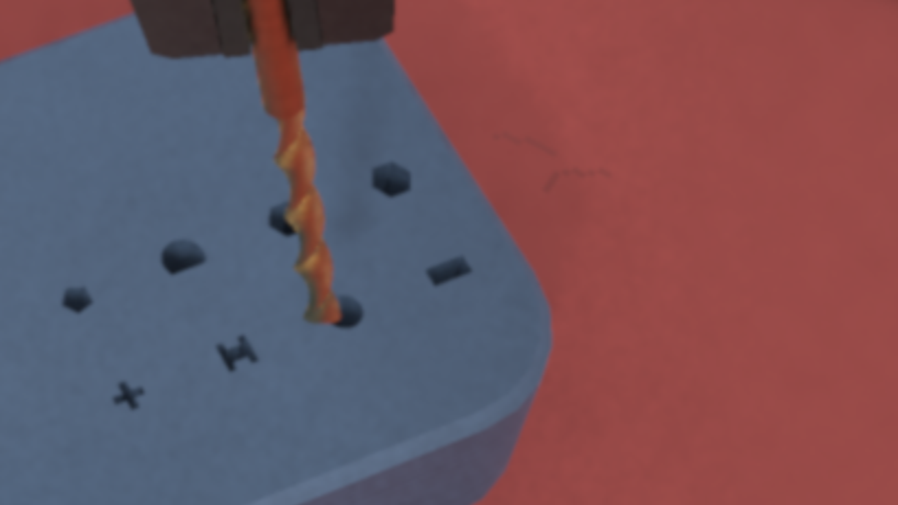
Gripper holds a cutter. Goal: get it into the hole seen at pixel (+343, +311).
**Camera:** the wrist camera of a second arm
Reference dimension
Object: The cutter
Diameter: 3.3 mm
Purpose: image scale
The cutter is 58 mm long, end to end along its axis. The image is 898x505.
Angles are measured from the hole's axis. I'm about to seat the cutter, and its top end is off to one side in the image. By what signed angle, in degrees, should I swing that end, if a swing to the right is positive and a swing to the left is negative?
11.6°

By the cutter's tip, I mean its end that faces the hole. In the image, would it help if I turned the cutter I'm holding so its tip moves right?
No

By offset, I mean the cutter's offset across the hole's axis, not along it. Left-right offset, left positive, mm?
1.7 mm

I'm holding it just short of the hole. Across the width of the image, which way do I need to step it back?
To the right.

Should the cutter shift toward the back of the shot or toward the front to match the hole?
Toward the back
